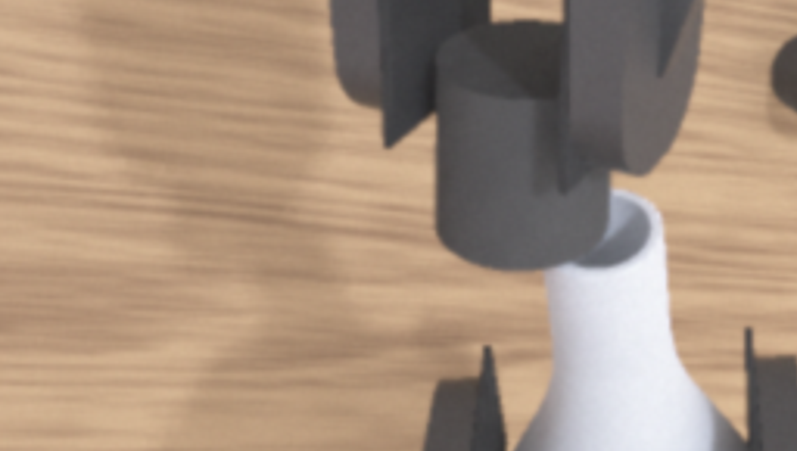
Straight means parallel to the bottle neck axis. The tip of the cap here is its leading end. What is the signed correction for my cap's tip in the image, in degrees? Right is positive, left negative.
8°
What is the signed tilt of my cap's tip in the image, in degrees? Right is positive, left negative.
-8°
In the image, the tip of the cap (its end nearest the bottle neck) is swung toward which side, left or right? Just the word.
left
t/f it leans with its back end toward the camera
false
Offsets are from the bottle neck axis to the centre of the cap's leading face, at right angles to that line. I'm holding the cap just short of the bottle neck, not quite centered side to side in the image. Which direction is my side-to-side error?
Leftward.
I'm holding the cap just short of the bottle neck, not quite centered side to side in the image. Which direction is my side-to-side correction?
Rightward.
